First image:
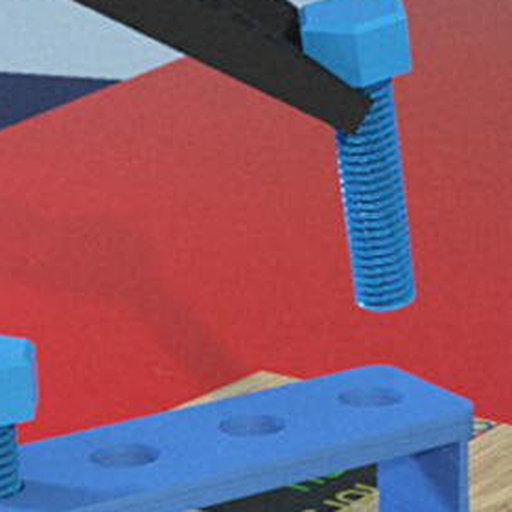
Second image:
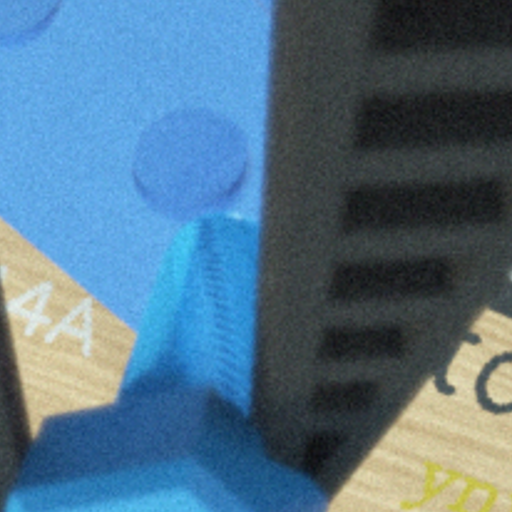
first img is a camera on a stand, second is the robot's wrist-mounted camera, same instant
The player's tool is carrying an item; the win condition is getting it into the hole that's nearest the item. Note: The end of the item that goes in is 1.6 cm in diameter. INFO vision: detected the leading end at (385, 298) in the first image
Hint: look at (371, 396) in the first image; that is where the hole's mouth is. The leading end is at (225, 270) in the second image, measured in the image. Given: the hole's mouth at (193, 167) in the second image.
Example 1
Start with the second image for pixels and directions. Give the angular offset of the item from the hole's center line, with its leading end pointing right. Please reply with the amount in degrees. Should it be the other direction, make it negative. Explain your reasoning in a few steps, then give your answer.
Leading end at (225, 270)
50 mm back along its center line: (182, 456)
If it were straight, that would be at (279, 481)
The difference has a component of 87.5 px left
At about 10.49 px/mm, that's 87.5 / 10.49 = 8.3 mm
Its rear end leans asin(8.3 / 50) = 10° that way, so its leading end points right
=> 10
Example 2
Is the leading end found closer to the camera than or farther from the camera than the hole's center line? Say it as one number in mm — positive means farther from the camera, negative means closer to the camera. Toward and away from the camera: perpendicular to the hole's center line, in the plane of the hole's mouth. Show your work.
The second image: leading end at (225, 270), hole at (193, 167)
The first image: leading end at (385, 298), hole at (371, 396)
Let g be the gap along the axis, d the offset away from the second image's camera, and s the offset to the right in the second image
s ≈ 0.8 mm
In the second image it looks 13.2 mm out along the axis: 0.35 g + 0.94 d - 0.01 s = 13.2
In the first image it looks 25.1 mm out along the axis: 0.94 g + 0.01 d + 0.33 s = 25.1
Solving: g = 26.4 mm, d = 4.2 mm
=> 4.2
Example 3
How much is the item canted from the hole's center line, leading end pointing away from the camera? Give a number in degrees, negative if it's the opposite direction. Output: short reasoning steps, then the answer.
Leading end at (225, 270)
50 mm back along its center line: (182, 456)
If it were straight, that would be at (279, 481)
The difference has a component of 43.0 px closer to the camera
At about 8.9 px/mm, that's 43.0 / 8.9 = 4.8 mm
Its rear end leans asin(4.8 / 50) = 6° that way, so its leading end points farther from the camera
=> 6
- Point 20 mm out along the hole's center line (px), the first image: (369, 323)
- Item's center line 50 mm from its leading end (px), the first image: (364, 117)
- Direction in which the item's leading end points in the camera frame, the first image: [0.08, 0.88, 0.48]
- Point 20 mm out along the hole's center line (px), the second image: (206, 222)
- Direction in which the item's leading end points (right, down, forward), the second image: [0.06, -0.47, 0.88]
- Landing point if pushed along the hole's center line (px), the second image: (206, 194)
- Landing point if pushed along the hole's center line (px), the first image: (387, 395)
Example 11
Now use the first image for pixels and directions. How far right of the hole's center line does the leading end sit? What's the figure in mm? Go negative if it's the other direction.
4.3
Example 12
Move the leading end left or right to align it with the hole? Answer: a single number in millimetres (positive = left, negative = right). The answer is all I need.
4.3
